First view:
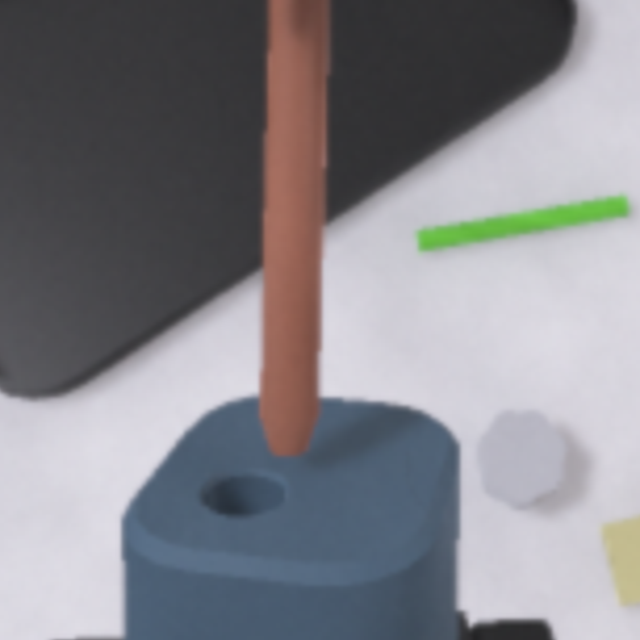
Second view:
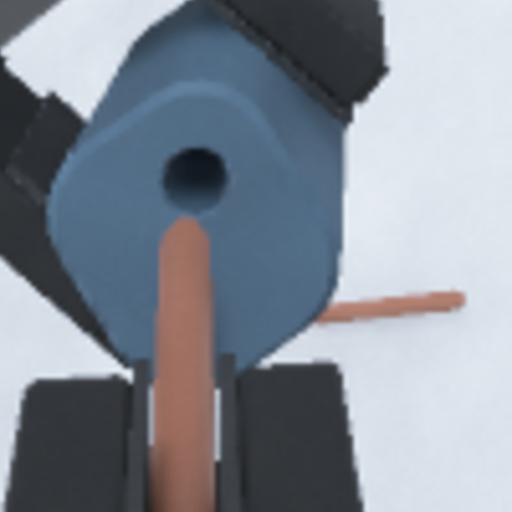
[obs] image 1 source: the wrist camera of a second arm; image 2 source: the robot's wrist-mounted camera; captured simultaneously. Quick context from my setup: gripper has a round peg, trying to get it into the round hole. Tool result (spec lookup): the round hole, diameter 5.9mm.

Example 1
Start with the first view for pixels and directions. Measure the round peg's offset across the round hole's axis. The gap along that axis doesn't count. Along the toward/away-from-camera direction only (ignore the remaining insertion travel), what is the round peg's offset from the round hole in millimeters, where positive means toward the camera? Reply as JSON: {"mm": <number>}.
{"mm": -1.7}
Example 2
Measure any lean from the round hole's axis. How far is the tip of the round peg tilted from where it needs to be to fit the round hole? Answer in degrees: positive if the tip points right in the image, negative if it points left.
-2°
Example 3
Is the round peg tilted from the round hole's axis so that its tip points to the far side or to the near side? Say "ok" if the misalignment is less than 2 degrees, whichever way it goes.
Near side
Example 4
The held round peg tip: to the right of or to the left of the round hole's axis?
Right
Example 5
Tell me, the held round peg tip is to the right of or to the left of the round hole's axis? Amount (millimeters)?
Right, 3.2 mm
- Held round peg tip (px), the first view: (288, 450)
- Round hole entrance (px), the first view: (244, 491)
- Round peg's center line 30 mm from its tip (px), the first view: (298, 47)
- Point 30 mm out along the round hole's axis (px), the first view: (243, 86)
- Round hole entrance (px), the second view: (195, 182)
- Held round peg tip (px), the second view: (185, 231)
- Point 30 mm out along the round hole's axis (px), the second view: (146, 336)
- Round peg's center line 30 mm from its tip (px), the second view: (183, 459)
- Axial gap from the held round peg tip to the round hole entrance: 2.1 mm
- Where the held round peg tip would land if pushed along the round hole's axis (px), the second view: (187, 222)
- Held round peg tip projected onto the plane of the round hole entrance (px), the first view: (288, 477)
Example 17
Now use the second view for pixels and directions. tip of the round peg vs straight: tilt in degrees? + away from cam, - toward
-5°
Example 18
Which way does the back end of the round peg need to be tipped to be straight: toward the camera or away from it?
The back end needs to be tipped toward the camera.
